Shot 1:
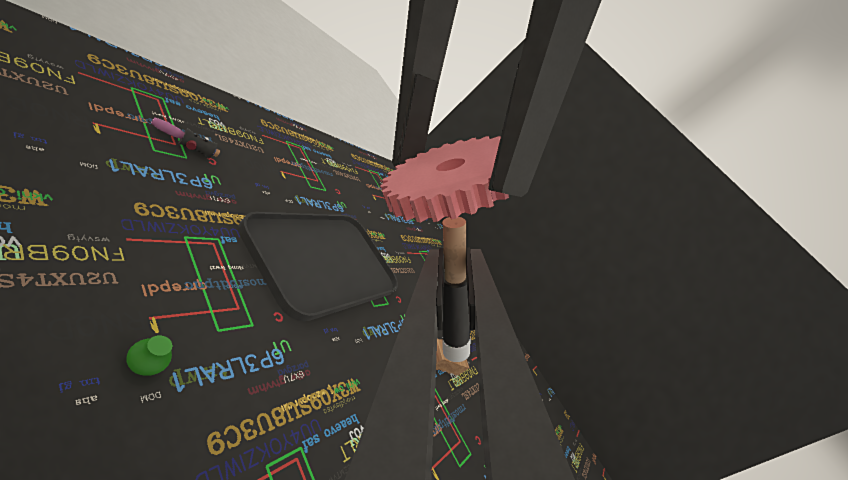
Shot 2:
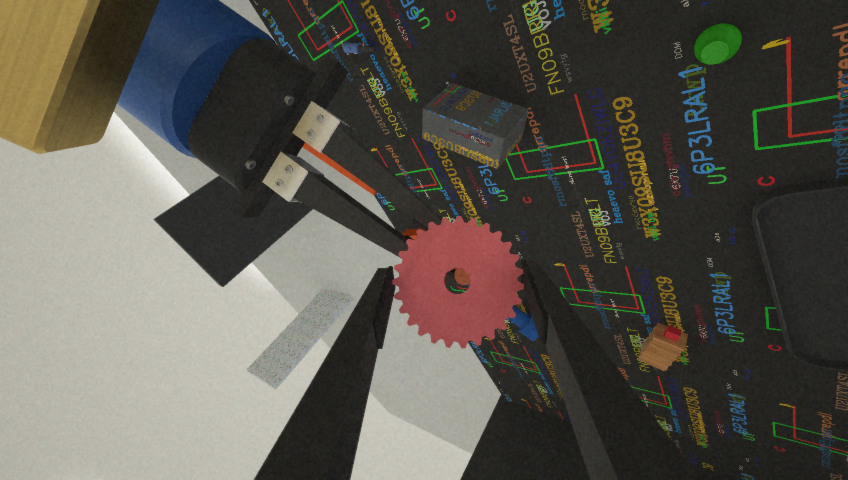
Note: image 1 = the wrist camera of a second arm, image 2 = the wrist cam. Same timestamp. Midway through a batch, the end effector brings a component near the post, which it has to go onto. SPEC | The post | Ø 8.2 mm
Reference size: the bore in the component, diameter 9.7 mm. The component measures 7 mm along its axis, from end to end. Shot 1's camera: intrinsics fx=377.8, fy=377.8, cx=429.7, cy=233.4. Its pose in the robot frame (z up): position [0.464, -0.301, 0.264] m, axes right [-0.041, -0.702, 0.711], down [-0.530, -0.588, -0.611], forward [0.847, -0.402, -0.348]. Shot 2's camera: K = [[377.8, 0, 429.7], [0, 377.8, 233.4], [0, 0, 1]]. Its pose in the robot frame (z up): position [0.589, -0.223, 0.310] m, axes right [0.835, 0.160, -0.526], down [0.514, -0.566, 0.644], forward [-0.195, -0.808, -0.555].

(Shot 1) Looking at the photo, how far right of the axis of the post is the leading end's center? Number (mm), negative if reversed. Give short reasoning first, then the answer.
Leading end at (455, 184), post at (454, 222)
Gap along the axis ≈ 14.4 mm
Pushed straight on, it lands at (456, 222)
Its miss has a component of 2.2 px right
Scale that way ≈ 2.86 px/mm
Offset = 2.2 / 2.86 = 0.8 mm
Answer: +0.8
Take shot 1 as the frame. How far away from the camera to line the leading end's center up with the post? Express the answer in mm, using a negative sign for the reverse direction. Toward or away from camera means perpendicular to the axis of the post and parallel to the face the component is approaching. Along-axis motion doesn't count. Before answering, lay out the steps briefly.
Leading end at (455, 184), post at (454, 222)
Gap along the axis ≈ 14.4 mm
Pushed straight on, it lands at (456, 222)
Its miss has a component of 0.3 px closer to the camera
Scale that way ≈ 1.41 px/mm
Offset = 0.3 / 1.41 = 0.2 mm
Answer: +0.2
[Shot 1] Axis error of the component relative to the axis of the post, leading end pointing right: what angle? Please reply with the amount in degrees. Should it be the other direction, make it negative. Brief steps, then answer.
Leading end at (455, 184)
10 mm back along its center line: (448, 156)
If it were straight, that would be at (455, 155)
The difference has a component of 7.1 px left
At about 3.15 px/mm, that's 7.1 / 3.15 = 2.3 mm
Its rear end leans asin(2.3 / 10) = 13° that way, so its leading end points right
Answer: +13
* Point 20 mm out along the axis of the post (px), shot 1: (453, 168)
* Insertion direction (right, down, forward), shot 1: [0.05, 0.85, 0.52]
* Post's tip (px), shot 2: (464, 275)
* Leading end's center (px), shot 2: (457, 281)
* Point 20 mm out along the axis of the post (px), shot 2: (456, 282)
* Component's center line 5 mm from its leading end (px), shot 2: (457, 280)
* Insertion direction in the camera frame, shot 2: [0.22, -0.01, 0.98]
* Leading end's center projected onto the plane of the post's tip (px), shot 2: (462, 276)
